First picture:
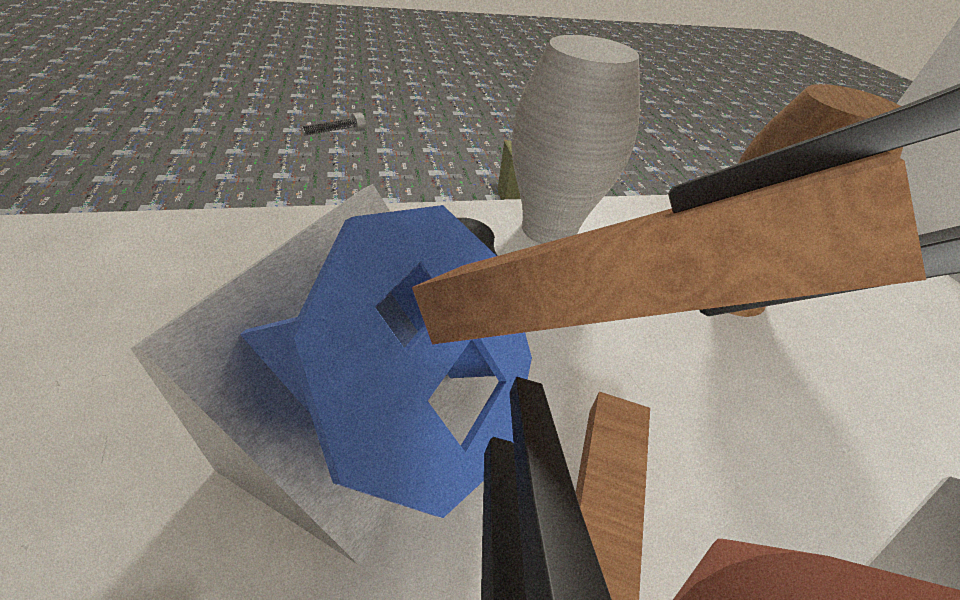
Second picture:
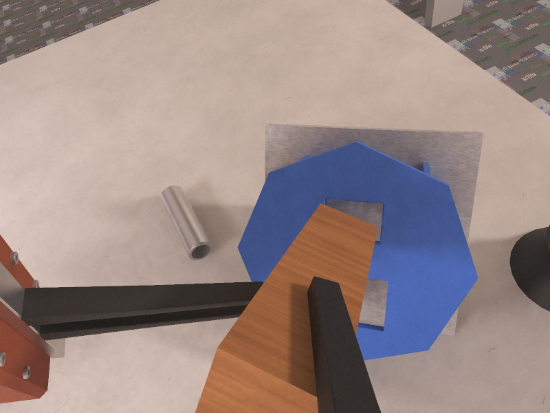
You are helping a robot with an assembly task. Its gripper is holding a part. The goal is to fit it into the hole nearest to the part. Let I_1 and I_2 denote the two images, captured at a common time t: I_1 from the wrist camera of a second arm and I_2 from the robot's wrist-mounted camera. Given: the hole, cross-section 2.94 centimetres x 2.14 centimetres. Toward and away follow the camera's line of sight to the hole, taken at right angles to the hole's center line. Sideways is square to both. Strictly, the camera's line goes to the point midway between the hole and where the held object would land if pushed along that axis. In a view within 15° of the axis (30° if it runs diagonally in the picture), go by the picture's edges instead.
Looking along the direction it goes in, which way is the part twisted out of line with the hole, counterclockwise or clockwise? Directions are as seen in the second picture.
It's twisted 18° clockwise out of line.
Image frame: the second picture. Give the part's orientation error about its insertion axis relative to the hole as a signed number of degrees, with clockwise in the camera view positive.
18°
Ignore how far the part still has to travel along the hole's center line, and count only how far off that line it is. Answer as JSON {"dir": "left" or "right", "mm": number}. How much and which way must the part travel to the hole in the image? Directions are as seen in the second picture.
{"dir": "right", "mm": 2.5}
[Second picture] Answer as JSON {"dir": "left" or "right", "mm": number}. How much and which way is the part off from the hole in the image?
{"dir": "left", "mm": 2.5}
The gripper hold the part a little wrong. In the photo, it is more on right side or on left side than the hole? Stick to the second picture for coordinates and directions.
Left side
